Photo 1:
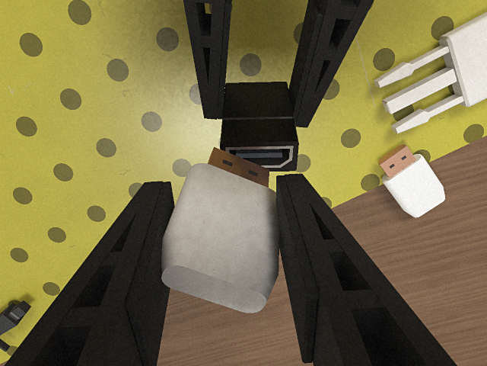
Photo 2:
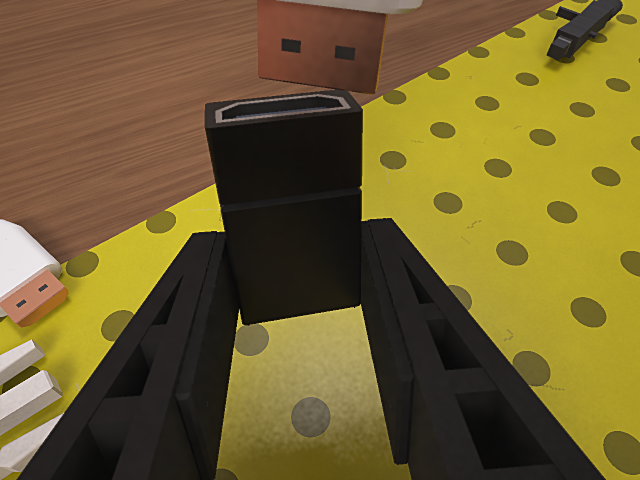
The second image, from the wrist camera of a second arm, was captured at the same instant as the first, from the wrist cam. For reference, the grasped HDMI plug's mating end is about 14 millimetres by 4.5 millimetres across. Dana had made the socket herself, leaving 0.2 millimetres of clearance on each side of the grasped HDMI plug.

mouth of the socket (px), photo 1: [259, 157]
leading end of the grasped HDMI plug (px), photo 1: [238, 164]
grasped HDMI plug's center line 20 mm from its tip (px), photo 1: [227, 223]
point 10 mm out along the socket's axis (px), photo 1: [260, 185]
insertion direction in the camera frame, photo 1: [0.00, -0.66, 0.75]
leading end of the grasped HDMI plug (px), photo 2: [319, 80]
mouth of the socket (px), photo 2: [281, 106]
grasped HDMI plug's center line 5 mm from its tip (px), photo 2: [322, 37]
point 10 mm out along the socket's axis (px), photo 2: [273, 17]
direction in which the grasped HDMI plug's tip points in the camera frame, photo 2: [-0.06, 0.78, 0.62]
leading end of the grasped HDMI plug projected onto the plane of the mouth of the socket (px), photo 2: [320, 102]
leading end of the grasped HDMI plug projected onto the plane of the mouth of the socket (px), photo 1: [238, 158]
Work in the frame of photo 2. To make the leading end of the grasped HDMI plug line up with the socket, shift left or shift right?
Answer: left
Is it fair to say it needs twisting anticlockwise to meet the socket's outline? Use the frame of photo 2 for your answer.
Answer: Yes
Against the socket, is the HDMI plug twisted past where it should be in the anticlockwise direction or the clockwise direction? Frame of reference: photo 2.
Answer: clockwise
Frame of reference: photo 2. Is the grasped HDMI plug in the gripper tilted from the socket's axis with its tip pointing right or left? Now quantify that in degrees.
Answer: 6° left
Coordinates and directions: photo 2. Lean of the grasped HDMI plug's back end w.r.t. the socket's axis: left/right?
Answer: right
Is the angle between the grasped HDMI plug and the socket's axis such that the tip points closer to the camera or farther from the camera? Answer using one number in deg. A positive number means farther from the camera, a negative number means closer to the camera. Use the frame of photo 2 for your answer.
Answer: 4
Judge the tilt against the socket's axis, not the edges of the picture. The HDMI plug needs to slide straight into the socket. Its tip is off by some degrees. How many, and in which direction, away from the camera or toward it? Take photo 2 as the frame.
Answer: 4 degrees, away from the camera.
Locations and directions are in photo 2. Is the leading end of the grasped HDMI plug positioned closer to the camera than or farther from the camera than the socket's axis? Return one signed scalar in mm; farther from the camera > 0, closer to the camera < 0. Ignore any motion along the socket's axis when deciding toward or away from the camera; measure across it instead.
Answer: 0.8
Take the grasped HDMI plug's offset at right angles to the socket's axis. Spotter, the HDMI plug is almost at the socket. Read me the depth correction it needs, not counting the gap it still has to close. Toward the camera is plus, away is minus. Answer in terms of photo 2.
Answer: +0.8 mm
